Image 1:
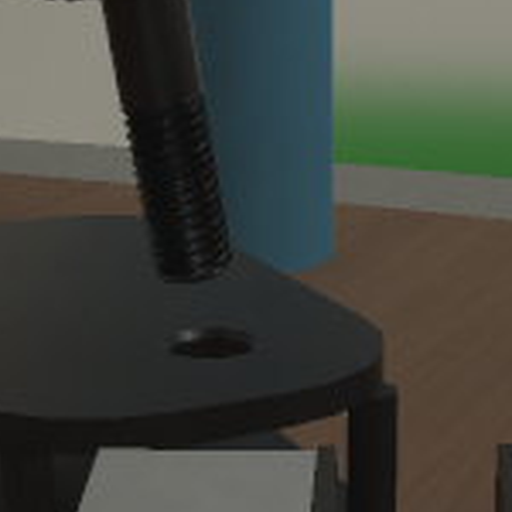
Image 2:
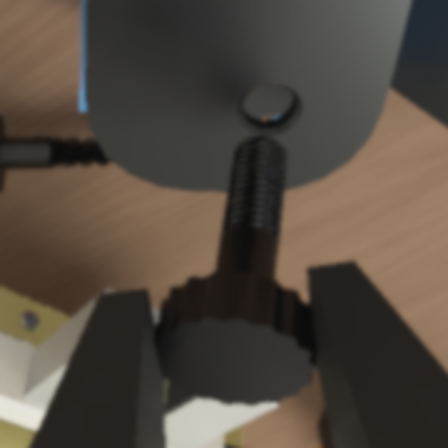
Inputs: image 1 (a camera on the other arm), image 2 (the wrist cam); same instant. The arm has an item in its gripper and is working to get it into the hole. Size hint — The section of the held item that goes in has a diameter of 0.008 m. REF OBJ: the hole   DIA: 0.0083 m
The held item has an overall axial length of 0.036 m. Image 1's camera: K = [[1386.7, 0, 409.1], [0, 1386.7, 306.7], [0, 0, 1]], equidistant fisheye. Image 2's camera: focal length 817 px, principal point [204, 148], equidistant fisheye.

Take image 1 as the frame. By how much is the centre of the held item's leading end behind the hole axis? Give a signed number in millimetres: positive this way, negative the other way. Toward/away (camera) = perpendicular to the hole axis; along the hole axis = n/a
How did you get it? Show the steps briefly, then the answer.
Image 1: leading end at [193, 267], hole at [210, 342]
Image 2: leading end at [261, 154], hole at [270, 110]
Let g be the gap along the axis, d the offset away from image 1's camera, and s the offset to the right in image 1
s ≈ -1.5 mm
In image 1 it looks 7.4 mm out along the axis: 0.95 g + 0.31 d = 7.4
In image 2 it looks 5.9 mm out along the axis: 0.59 g - 0.61 d + 0.52 s = 5.9
Solving: g = 8.6 mm, d = -2.6 mm
Final answer: -2.6
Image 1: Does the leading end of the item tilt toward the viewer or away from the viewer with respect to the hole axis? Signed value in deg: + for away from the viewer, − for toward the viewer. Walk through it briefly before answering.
If it were straight, the item would be seen about 75° from end-on
It's seen about 66° from end-on
Its rear end leans 75 - 66 = 9° toward the viewer, so its leading end points away from the viewer
Final answer: 9
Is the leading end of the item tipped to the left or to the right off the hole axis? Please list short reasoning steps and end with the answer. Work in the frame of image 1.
Leading end at [193, 267]
20 mm back along its center line: [157, 70]
If it were straight, that would be at [190, 60]
The difference has a component of 32.9 px to the left
At about 10.78 px/mm, that's 32.9 / 10.78 = 3.1 mm
Its rear end leans asin(3.1 / 20) = 9° that way, so its leading end points to the right
Final answer: Right
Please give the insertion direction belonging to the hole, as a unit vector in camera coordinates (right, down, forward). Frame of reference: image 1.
[-0.02, 0.96, 0.28]
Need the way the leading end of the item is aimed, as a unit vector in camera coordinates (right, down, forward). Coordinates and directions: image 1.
[0.11, 0.88, 0.46]
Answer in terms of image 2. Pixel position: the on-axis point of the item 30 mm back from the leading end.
[238, 323]
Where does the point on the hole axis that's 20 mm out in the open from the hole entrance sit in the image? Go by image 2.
[291, 197]
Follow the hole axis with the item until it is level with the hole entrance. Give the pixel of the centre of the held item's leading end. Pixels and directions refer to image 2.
[253, 120]
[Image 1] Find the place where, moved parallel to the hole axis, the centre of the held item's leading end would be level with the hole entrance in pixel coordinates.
[196, 351]
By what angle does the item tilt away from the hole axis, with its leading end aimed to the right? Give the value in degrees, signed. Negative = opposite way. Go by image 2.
13
